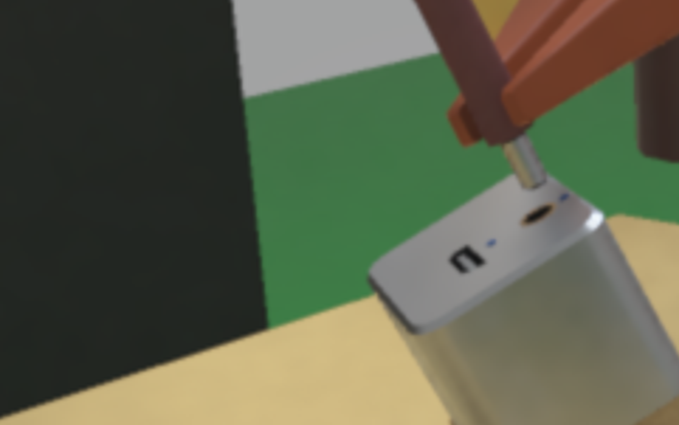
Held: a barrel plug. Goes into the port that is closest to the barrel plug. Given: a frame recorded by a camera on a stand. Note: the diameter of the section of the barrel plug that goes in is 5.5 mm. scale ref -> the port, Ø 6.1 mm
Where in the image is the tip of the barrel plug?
(537, 186)
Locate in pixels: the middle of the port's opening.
(538, 214)
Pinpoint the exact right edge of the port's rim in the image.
(552, 206)
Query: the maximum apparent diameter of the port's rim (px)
32
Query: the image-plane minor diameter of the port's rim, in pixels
11
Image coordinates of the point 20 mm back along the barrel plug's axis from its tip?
(489, 91)
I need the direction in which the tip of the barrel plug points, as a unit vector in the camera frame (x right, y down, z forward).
[0.45, 0.85, 0.28]
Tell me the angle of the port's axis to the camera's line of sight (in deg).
70.8
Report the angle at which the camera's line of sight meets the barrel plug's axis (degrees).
79.0
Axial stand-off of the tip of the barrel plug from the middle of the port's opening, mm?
4 mm
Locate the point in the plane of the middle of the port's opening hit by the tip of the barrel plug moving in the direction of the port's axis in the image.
(547, 205)
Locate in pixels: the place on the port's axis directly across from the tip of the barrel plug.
(527, 195)
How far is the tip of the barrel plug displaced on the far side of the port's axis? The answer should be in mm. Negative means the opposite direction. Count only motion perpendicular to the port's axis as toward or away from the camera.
2
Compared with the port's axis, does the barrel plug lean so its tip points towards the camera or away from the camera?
towards
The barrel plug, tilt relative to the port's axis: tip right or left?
left
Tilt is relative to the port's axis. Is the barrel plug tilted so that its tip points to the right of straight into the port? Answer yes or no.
no
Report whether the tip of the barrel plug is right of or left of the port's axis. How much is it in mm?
2 mm right
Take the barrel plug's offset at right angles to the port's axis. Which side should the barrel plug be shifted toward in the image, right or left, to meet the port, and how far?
Left, 2 mm
